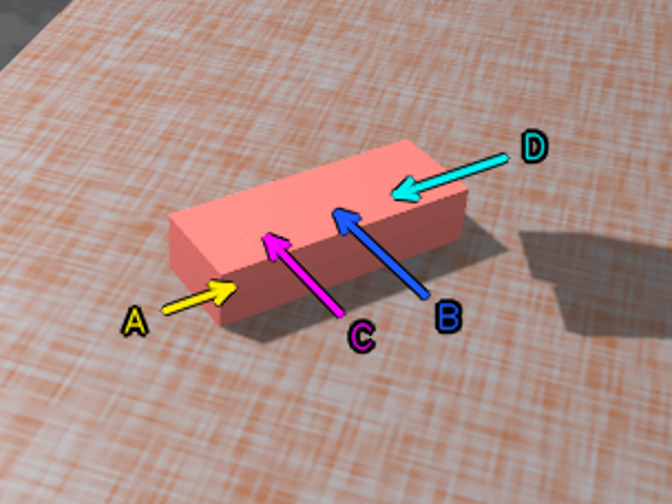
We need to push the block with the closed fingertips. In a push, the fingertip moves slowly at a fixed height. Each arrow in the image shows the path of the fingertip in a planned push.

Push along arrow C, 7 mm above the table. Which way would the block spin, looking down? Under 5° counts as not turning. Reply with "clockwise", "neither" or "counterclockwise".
clockwise
